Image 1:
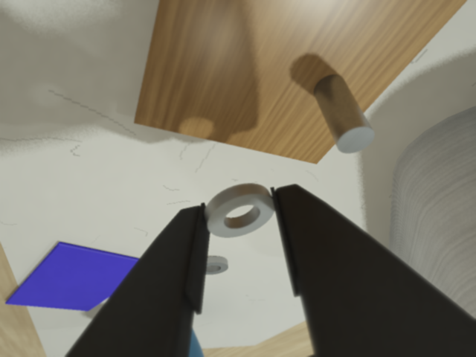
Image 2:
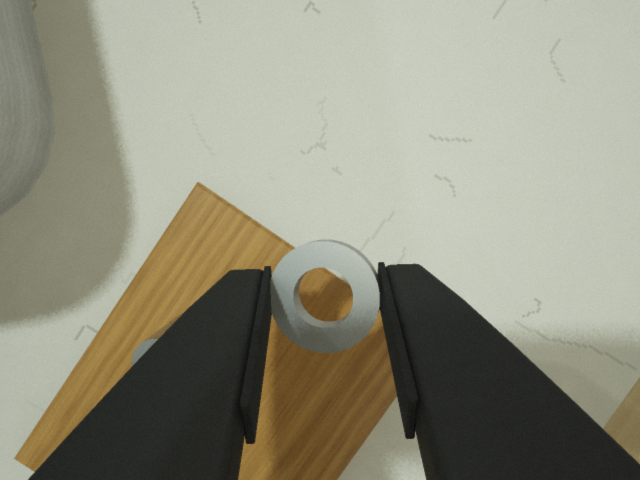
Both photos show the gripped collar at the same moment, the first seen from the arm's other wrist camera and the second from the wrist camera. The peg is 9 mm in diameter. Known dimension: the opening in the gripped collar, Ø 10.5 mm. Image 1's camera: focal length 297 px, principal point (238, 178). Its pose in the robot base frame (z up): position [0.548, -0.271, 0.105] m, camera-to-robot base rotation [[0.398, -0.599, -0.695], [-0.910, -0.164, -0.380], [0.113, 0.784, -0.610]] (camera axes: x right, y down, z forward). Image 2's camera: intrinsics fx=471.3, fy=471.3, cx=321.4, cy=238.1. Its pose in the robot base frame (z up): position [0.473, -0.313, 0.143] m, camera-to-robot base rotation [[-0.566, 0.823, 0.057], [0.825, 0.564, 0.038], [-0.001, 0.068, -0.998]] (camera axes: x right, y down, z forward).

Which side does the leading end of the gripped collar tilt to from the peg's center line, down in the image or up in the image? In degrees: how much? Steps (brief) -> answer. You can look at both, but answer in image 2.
Leading end at (327, 293)
10 mm back along its center line: (315, 305)
If it were straight, that would be at (327, 304)
The difference has a component of 1.0 px down in the image
At about 6.23 px/mm, that's 1.0 / 6.23 = 0.2 mm
Its tail end leans asin(0.2 / 10) = 1° that way, so its leading end points up in the image
Final answer: Up, 1 deg
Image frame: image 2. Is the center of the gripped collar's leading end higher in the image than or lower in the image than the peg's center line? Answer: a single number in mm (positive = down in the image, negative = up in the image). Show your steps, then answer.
Leading end at (327, 293), peg at (155, 362)
Gap along the axis ≈ 2.9 mm
Pushed straight on, it lands at (327, 290)
Its miss has a component of 72.2 px up in the image
Scale that way ≈ 5.28 px/mm
Offset = 72.2 / 5.28 = 13.7 mm
Final answer: -13.7
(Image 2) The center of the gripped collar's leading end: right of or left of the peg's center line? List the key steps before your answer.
Leading end at (327, 293), peg at (155, 362)
Gap along the axis ≈ 2.9 mm
Pushed straight on, it lands at (327, 290)
Its miss has a component of 172.4 px right
Scale that way ≈ 5.36 px/mm
Offset = 172.4 / 5.36 = 32.2 mm
Final answer: Right
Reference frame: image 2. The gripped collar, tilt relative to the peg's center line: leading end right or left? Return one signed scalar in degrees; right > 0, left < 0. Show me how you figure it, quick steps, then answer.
Leading end at (327, 293)
10 mm back along its center line: (315, 305)
If it were straight, that would be at (327, 304)
The difference has a component of 12.4 px left
At about 6.31 px/mm, that's 12.4 / 6.31 = 2.0 mm
Its tail end leans asin(2.0 / 10) = 12° that way, so its leading end points right
Final answer: 12
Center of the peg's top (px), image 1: (355, 140)
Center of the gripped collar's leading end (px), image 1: (237, 206)
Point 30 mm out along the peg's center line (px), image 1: (414, 258)
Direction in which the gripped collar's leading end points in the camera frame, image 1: [-0.30, -0.72, 0.63]
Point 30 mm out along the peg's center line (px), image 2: (70, 442)
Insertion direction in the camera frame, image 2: [0.00, -0.07, 1.00]
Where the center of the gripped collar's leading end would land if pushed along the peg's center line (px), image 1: (236, 197)
